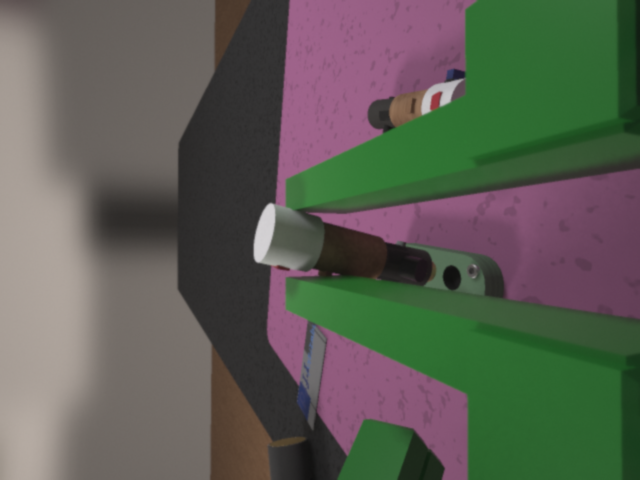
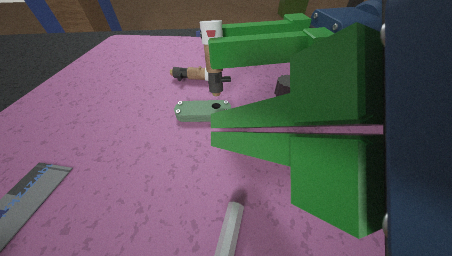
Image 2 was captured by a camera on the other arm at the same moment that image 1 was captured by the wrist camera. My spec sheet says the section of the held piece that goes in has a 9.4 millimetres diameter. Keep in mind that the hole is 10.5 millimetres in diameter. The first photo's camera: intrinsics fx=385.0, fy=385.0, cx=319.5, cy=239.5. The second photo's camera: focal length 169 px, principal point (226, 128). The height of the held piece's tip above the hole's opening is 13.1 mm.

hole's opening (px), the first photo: (451, 277)
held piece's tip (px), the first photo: (429, 271)
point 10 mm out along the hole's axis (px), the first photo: (432, 278)
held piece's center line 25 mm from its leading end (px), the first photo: (377, 259)
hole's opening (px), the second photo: (216, 105)
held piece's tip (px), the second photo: (216, 94)
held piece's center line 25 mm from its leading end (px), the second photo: (214, 72)
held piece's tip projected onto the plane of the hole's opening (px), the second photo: (217, 104)
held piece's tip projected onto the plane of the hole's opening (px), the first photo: (454, 270)

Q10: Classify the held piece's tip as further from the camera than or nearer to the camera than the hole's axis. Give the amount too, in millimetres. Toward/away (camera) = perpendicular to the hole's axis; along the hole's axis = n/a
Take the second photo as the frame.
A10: 3 mm further

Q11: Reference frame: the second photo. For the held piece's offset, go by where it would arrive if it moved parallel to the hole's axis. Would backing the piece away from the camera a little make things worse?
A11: Yes

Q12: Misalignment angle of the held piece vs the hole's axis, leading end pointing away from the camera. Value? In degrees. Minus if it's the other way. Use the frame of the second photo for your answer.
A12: -12

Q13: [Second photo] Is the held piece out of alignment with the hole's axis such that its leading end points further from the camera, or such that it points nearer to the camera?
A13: nearer

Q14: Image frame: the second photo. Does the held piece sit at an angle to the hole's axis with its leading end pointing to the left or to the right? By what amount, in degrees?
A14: 1 deg right

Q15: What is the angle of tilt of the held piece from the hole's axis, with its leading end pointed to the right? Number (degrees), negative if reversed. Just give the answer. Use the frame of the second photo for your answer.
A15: +1

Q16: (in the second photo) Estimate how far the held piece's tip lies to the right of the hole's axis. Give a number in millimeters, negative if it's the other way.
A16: +1

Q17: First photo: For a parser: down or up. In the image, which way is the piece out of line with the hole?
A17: up

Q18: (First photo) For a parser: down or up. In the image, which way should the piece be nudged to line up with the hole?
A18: down
